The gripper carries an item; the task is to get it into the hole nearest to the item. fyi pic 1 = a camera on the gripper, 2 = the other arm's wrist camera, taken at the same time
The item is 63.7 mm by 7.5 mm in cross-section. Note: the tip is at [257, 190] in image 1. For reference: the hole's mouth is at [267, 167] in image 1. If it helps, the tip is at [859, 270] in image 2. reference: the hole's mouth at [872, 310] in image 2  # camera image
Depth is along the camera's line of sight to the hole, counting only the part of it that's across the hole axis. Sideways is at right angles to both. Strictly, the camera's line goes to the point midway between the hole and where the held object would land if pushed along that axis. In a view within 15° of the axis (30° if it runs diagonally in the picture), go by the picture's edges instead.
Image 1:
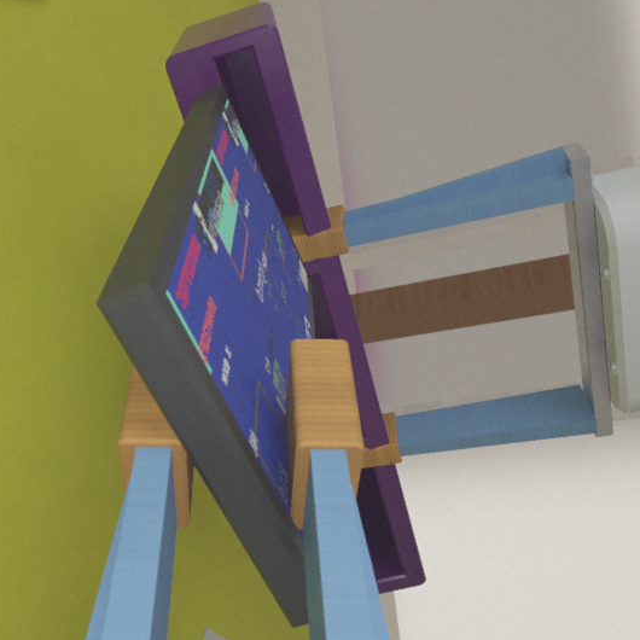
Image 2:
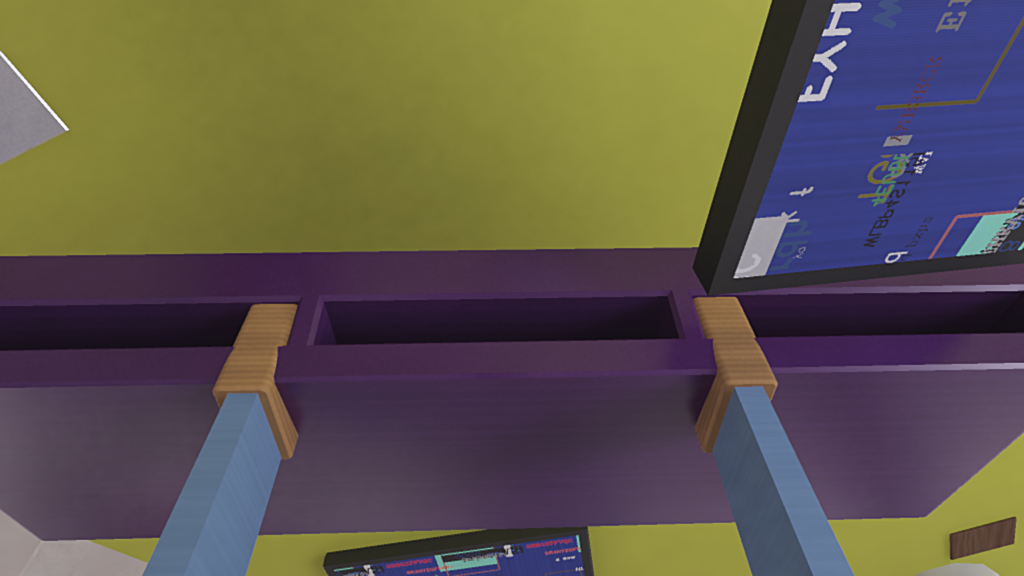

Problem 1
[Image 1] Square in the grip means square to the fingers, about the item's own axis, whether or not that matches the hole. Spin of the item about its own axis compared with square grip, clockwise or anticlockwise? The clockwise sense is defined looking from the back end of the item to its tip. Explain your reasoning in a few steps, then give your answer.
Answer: Across its tip, its midline runs from [249, 194] to [265, 187]
Square in the fingers, that would run from [249, 190] to [266, 191]
So it's rolled about 25° anticlockwise
=> Anticlockwise
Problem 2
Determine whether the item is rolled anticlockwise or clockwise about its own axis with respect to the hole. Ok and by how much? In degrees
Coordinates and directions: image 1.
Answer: 7 deg anticlockwise
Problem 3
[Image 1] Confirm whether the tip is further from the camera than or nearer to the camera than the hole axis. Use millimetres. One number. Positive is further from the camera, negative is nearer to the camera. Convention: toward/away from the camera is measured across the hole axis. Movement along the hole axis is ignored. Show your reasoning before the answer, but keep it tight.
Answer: Image 1: tip at [257, 190], hole at [267, 167]
Image 2: tip at [859, 270], hole at [872, 310]
Let g be the gap along the axis, d the offset away from image 1's camera, and s the offset to the right in image 1
s ≈ -3.1 mm
In image 1 it looks 6.3 mm out along the axis: 0.29 g + 0.96 d + 0.02 s = 6.3
In image 2 it looks 5.5 mm out along the axis: 0.77 g - 0.32 d - 0.55 s = 5.5
Solving: g = 6.8 mm, d = 4.6 mm
=> 4.6
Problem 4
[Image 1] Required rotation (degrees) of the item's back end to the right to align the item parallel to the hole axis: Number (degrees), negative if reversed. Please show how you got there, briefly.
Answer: Tip at [257, 190]
50 mm back along its center line: [251, 259]
If it were straight, that would be at [260, 259]
The difference has a component of 9.1 px to the left
At about 4.3 px/mm, that's 9.1 / 4.3 = 2.1 mm
Its back end leans asin(2.1 / 50) = 2° that way, so its tip points to the right
=> 2
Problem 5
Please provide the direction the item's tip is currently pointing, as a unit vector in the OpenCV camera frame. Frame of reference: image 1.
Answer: [0.05, -0.48, 0.88]
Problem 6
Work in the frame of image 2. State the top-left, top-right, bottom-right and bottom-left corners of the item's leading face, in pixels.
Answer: [699, 276], [994, 247], [1012, 264], [709, 295]
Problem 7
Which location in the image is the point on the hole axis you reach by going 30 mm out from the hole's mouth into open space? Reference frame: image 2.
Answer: [955, 182]
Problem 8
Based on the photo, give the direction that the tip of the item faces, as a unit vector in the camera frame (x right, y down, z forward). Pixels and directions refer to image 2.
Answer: [-0.02, 0.72, 0.69]
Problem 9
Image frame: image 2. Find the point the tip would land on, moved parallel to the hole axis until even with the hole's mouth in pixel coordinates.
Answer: [844, 295]
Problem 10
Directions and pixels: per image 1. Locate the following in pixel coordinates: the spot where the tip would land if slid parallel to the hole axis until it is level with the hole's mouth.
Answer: [257, 183]
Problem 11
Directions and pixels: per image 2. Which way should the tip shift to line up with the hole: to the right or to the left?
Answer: Right
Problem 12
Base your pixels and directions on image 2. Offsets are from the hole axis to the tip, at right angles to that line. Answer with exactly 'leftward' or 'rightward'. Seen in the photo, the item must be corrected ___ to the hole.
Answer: rightward
